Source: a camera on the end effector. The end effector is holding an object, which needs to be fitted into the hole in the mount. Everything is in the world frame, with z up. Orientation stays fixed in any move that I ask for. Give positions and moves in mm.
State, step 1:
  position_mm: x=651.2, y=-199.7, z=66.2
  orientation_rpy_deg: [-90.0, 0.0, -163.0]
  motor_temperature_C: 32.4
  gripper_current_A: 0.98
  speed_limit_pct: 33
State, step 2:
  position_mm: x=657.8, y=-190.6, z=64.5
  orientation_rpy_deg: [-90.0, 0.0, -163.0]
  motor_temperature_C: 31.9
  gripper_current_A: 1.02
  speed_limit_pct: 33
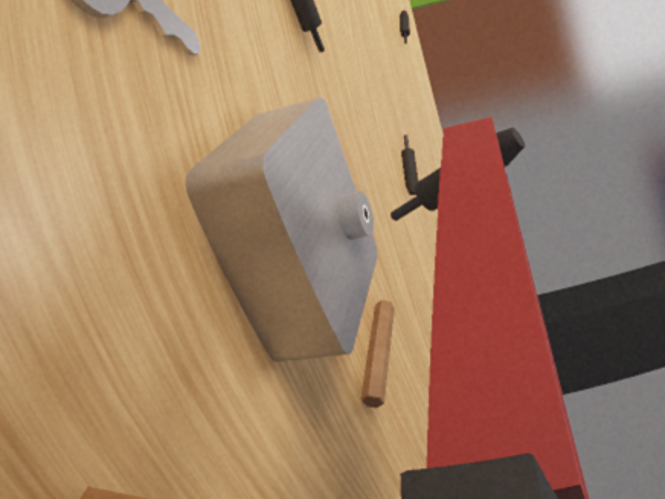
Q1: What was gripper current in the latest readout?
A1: 1.02 A
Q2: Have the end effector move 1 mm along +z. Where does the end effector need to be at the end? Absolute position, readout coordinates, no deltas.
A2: x=657.8, y=-190.6, z=65.5
